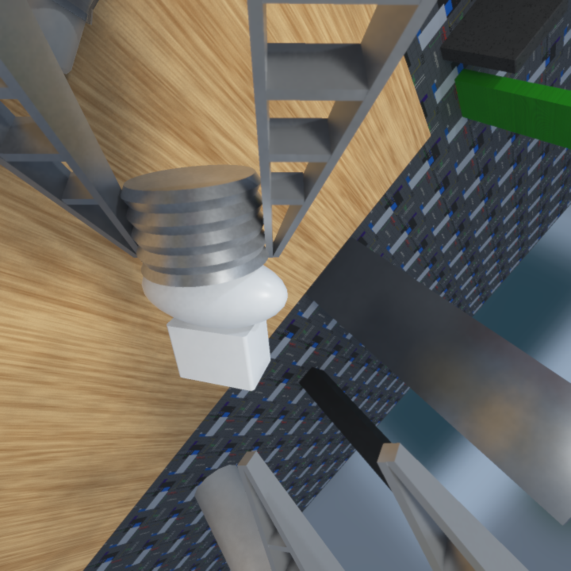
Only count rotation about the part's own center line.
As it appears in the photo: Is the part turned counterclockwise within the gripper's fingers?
no
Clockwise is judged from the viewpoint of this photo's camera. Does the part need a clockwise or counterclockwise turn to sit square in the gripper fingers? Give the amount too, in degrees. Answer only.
counterclockwise, 19°
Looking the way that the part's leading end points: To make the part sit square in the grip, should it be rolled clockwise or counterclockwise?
counterclockwise
